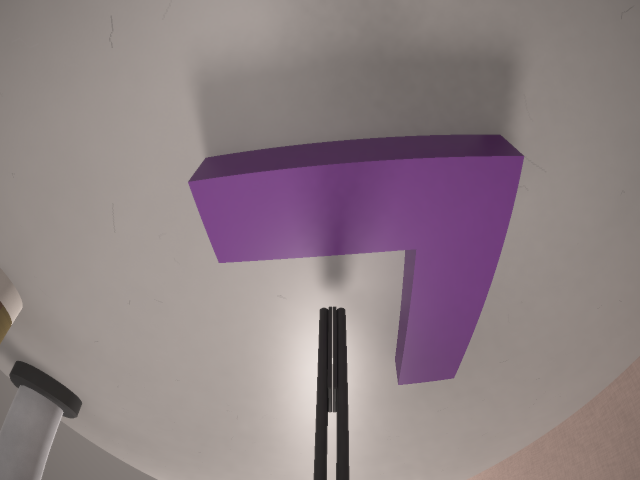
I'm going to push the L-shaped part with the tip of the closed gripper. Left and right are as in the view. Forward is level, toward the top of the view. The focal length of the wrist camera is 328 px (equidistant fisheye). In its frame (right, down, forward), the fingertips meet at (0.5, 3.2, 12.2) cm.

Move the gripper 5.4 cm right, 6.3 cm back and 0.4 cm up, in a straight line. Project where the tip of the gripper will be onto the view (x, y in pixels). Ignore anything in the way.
(427, 395)

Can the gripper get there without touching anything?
No.

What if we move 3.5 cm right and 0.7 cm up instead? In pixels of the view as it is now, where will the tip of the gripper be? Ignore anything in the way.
(424, 337)
